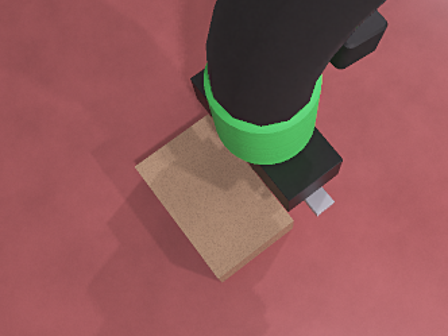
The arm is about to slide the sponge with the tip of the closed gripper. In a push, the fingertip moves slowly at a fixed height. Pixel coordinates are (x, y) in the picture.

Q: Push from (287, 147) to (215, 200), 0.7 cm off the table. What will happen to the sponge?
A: It slides along with almost no turn.
